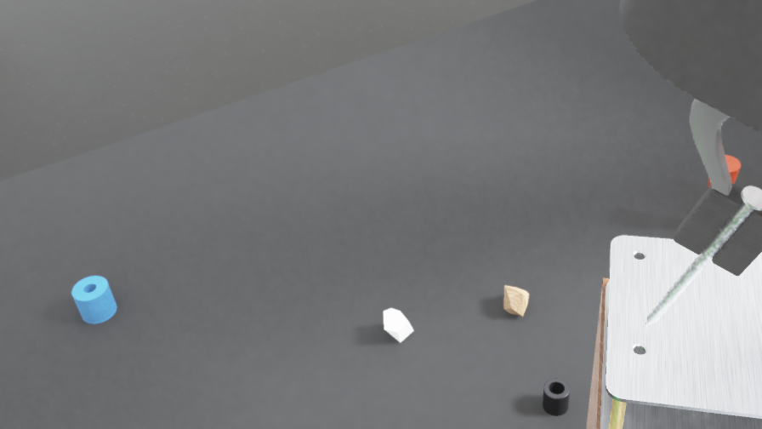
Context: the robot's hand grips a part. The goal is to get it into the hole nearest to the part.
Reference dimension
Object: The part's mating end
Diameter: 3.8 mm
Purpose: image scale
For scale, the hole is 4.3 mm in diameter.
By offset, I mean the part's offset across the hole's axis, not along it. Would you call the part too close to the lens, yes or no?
Yes
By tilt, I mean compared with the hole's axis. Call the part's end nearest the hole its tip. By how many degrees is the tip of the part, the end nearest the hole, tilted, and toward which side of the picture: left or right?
20° to the left
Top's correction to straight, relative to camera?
6° away from the camera.
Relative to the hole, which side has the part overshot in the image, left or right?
Right
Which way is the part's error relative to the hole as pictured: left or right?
Right
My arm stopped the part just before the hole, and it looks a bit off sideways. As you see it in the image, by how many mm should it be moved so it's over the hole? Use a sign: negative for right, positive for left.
+0.8 mm
